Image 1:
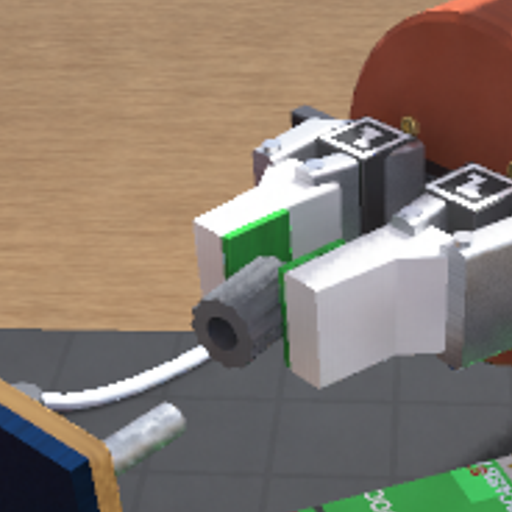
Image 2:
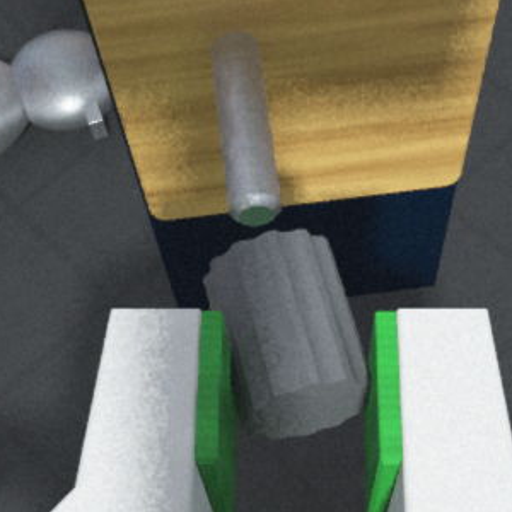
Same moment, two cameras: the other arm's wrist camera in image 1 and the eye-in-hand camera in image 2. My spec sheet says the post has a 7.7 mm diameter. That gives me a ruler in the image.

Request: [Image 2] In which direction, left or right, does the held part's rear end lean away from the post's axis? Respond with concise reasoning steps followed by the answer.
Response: Leading end at [268, 266]
20 mm back along its center line: [310, 411]
If it were straight, that would be at [287, 414]
The difference has a component of 23.0 px right
At about 8.53 px/mm, that's 23.0 / 8.53 = 2.7 mm
Its rear end leans asin(2.7 / 20) = 8° that way, so its leading end points left
Final answer: Right
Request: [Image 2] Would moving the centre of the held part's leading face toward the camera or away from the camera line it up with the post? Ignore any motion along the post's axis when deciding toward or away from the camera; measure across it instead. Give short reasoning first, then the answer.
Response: Image 2: leading end at [268, 266], post at [256, 215]
Image 1: leading end at [222, 334], post at [176, 416]
Let g be the gap along the axis, d the offset away from image 2's camera, and s the offset to the right in image 2
s ≈ 0.7 mm
In image 2 it looks 6.4 mm out along the axis: 0.84 g + 0.54 d = 6.4
In image 1 it looks 17.2 mm out along the axis: 0.86 g - 0.35 d - 0.36 s = 17.2
Solving: g = 15.4 mm, d = -12.1 mm
Final answer: Away
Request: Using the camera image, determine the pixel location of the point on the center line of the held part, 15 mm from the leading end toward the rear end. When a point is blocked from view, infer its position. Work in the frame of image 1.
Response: [264, 301]
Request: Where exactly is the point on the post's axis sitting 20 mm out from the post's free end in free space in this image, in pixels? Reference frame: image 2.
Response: [272, 341]
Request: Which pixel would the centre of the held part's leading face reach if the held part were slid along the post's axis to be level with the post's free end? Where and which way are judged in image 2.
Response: [255, 165]
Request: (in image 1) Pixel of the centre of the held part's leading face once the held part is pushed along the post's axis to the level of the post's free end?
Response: [168, 367]
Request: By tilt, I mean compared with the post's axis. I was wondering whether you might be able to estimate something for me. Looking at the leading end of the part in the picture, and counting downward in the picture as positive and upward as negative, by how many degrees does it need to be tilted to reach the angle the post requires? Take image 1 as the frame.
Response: -5°
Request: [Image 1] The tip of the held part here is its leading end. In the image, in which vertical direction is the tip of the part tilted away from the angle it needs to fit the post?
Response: Down
